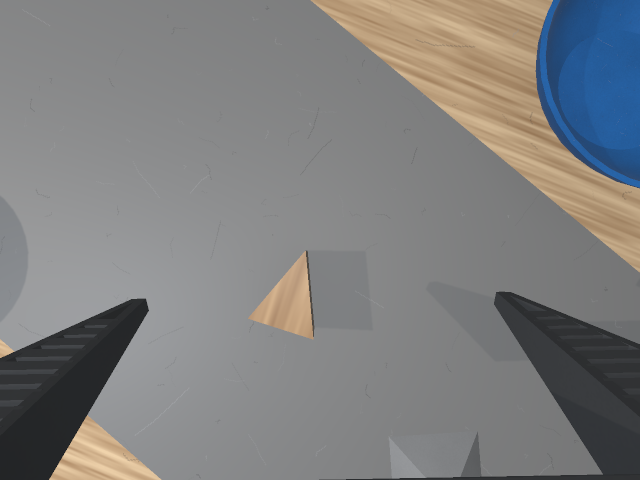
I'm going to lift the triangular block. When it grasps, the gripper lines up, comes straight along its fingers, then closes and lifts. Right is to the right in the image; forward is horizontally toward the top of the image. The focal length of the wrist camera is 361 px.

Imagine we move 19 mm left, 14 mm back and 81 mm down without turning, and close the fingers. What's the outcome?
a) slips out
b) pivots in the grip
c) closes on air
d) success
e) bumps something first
d
